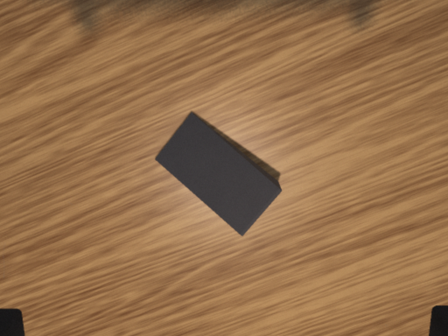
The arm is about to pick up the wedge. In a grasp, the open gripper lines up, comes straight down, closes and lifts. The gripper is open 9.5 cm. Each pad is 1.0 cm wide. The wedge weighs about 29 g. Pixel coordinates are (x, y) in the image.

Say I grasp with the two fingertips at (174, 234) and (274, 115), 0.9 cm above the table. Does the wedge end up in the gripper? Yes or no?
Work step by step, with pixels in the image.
Way in: clear.
The fingers overlap it by 0.7 cm from their tips.
Width at the pads: 3.5 cm
Once gripped, the pads press on it head-on.
Weight: about 29 g
Center of mass: (228, 181), 0.4 cm horizontally from the middle of where it's gripped
The pads can hold that.
Answer: Yes
